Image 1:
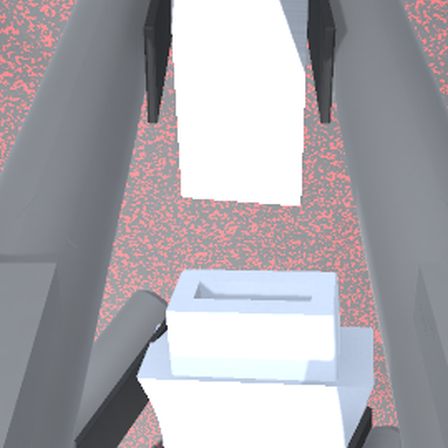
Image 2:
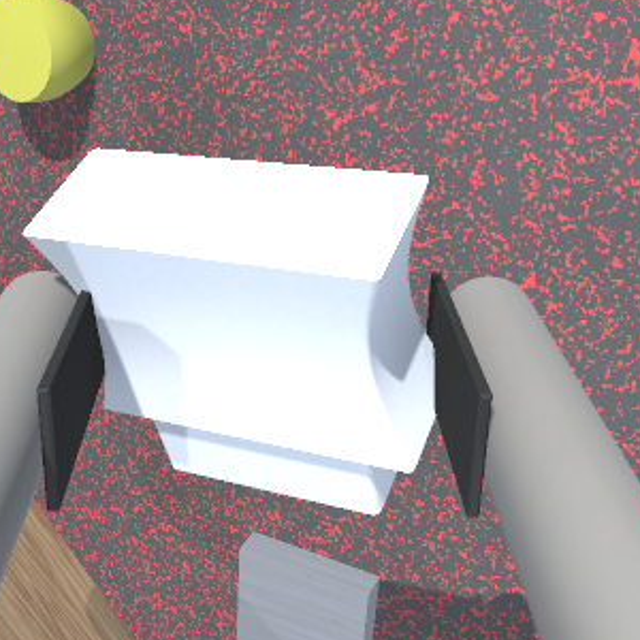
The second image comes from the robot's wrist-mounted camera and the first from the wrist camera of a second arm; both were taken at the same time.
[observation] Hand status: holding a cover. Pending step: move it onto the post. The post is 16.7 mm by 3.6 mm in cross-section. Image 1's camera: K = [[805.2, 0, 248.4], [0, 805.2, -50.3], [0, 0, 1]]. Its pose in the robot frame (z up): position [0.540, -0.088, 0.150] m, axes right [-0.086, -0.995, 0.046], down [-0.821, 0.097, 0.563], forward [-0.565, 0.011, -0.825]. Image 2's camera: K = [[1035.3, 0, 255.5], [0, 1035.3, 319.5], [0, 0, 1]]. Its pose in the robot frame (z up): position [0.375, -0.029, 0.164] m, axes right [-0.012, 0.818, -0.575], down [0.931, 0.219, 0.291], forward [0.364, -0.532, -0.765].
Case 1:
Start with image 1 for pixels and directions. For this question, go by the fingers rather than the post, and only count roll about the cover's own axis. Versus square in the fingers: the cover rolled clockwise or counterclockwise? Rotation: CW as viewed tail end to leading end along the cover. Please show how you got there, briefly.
Across its leading end, its midline runs from (173, 289) to (336, 292)
Square in the fingers, that would run from (187, 271) to (328, 312)
So it's rolled about 23° clockwise
Answer: Clockwise
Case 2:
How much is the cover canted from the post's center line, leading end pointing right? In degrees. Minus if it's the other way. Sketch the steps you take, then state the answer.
Leading end at (253, 291)
20 mm back along its center line: (262, 410)
If it were straight, that would be at (253, 372)
The difference has a component of 7.9 px right
At about 6.34 px/mm, that's 7.9 / 6.34 = 1.2 mm
Its tail end leans asin(1.2 / 20) = 3° that way, so its leading end points left
Answer: -3
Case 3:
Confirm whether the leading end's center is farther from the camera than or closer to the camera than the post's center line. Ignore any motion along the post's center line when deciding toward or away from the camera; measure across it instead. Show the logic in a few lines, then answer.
Image 1: leading end at (253, 291), post at (242, 191)
Image 2: leading end at (290, 451), post at (308, 562)
Let g be the gap along the axis, d the offset away from image 1's camera, and s the offset to the right in image 1
s ≈ 1.6 mm
In image 1 it looks 14.3 mm out along the axis: 0.69 g - 0.72 d + 0.01 s = 14.3
In image 2 it looks 11.6 mm out along the axis: 0.75 g + 0.58 d + 0.31 s = 11.6
Solving: g = 17.3 mm, d = -3.2 mm
Answer: Closer
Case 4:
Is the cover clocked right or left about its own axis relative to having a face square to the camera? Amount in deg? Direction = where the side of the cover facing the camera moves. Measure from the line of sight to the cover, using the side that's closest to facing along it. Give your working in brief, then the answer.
Across its leading end, its midline runs from (173, 289) to (336, 292)
Square to the camera, that would run from (171, 298) to (335, 284)
So it's rolled about 10° left
Answer: 10° left
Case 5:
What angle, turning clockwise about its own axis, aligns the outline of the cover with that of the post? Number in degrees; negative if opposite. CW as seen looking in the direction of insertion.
+2
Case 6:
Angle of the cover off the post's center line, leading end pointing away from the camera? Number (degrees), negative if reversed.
+20
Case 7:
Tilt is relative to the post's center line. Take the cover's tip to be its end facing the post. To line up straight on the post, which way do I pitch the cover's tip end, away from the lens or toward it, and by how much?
Toward the lens, 20°
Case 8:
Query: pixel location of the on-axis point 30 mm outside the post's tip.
(243, 326)
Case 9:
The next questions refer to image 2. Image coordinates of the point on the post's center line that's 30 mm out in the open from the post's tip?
(325, 343)
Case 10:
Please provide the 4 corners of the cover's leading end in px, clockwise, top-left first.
(214, 394), (414, 432), (379, 518), (170, 469)
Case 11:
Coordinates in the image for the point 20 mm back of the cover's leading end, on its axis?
(252, 321)
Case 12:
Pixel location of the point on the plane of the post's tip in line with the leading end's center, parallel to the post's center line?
(283, 572)
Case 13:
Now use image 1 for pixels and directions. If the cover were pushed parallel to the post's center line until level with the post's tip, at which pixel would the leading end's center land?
(253, 208)
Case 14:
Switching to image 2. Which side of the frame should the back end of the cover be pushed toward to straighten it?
Right
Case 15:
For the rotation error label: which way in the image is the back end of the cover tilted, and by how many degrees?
Left, 13°
